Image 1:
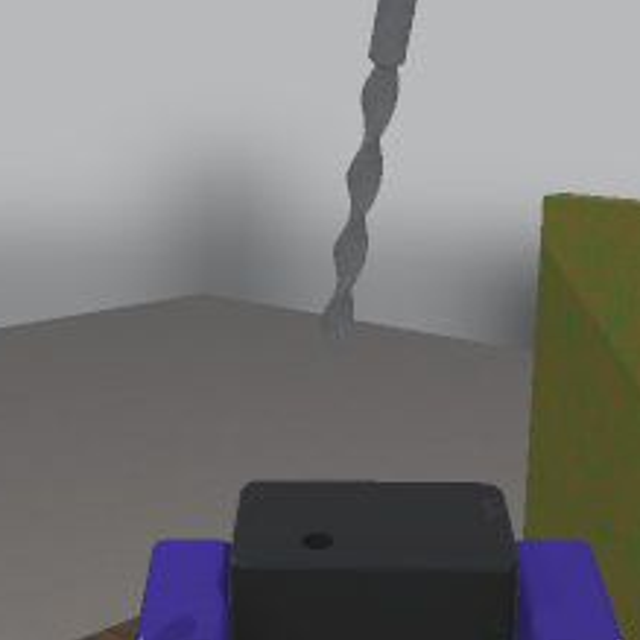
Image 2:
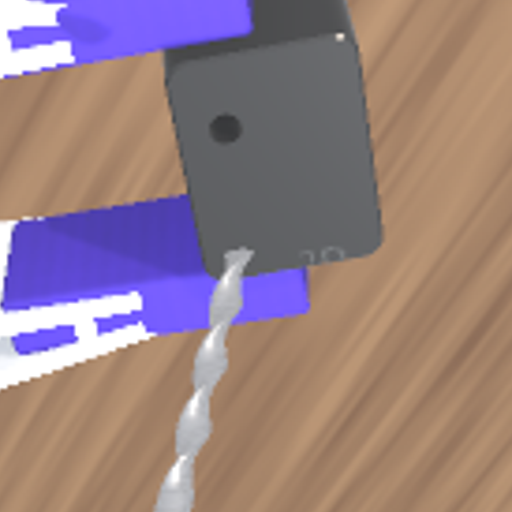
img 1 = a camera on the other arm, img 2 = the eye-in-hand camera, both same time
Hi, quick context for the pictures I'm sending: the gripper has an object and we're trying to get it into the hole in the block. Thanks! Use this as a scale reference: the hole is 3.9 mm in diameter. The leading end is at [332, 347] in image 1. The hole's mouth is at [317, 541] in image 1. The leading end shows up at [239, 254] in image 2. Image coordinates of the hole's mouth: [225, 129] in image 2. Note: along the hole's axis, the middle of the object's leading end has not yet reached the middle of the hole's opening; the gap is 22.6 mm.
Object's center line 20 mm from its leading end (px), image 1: [364, 177]
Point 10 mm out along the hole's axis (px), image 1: [317, 457]
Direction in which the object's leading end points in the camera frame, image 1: [-0.14, 0.77, 0.62]
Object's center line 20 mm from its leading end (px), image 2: [201, 400]
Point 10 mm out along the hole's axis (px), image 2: [231, 177]
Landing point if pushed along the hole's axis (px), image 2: [224, 140]
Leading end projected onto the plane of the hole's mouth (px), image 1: [330, 542]
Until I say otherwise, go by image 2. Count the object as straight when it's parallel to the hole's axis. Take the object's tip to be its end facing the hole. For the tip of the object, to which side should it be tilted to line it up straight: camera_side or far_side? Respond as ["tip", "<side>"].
["tip", "far_side"]
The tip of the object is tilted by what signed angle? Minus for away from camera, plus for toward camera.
+10°
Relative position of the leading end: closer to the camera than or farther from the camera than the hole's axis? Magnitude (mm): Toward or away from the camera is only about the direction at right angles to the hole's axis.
1.4 mm farther
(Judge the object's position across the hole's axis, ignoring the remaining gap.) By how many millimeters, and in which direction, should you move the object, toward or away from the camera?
1.4 mm toward the camera
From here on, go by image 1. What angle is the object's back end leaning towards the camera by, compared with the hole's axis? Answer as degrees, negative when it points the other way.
17
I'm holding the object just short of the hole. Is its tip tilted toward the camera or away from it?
Away from the camera.
